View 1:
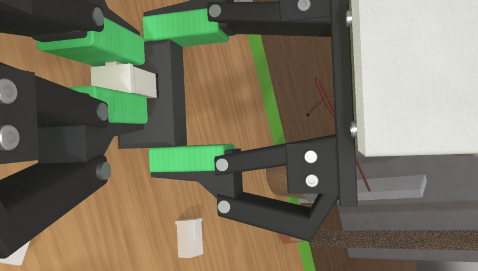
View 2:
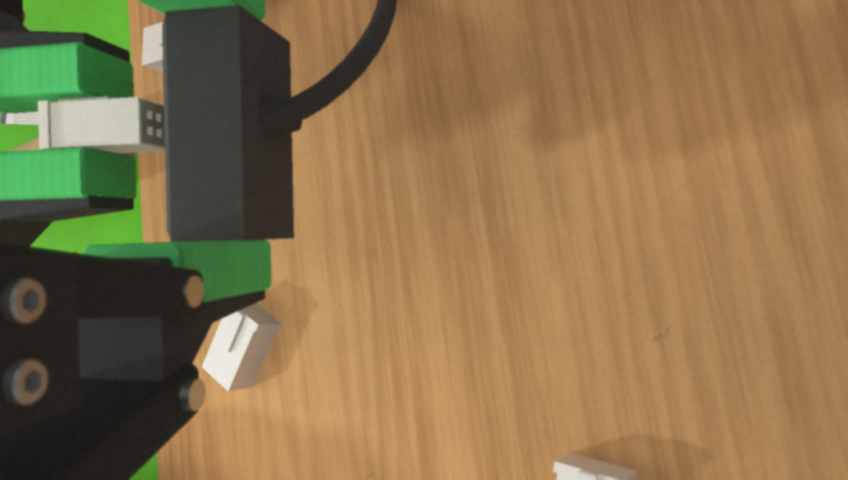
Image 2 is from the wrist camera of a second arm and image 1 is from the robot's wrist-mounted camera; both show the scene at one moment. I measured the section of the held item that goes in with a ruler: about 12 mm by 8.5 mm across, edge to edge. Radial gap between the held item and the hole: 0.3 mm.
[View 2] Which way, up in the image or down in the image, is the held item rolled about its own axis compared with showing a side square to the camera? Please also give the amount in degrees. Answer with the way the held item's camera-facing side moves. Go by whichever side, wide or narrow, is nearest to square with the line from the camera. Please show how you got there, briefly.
Across its tip, its midline runs from [158, 103] to [159, 147]
Square to the camera, that would run from [156, 102] to [161, 147]
So it's rolled about 10° up in the image
Answer: Up, 10°

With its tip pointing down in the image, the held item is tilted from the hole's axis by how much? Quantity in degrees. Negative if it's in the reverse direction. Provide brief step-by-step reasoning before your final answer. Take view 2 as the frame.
Tip at [158, 125]
20 mm back along its center line: [67, 130]
If it were straight, that would be at [67, 129]
The difference has a component of 0.3 px down in the image
At about 5.15 px/mm, that's 0.3 / 5.15 = 0.1 mm
Its back end leans asin(0.1 / 20) = 0° that way
Answer: 0

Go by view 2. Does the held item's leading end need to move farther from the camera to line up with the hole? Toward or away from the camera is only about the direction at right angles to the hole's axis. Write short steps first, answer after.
View 2: tip at [158, 125], hole at [189, 120]
View 1: tip at [141, 87], hole at [142, 86]
Let g be the gap along the axis, d the offset away from view 2's camera, and s the offset downward in view 2
s ≈ 0.5 mm
In view 2 it looks 5.7 mm out along the axis: 0.87 g - 0.49 d = 5.7
In view 1 it looks 0.6 mm out along the axis: 0.45 g + 0.89 d - 0.11 s = 0.6
Solving: g = 5.4 mm, d = -2.0 mm
Answer: Yes
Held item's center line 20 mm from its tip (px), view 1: [111, 80]
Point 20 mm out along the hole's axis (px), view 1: [115, 79]
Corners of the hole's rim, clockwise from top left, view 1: [127, 76], [157, 73], [159, 97], [128, 100]
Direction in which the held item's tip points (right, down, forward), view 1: [0.21, -0.01, 0.98]
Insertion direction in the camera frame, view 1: [0.20, -0.01, 0.98]
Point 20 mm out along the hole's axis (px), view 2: [97, 125]
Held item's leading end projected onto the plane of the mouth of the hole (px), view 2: [184, 123]
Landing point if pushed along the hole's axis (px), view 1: [147, 88]

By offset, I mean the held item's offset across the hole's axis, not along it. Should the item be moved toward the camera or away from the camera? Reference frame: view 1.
away from the camera

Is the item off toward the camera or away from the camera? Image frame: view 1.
toward the camera
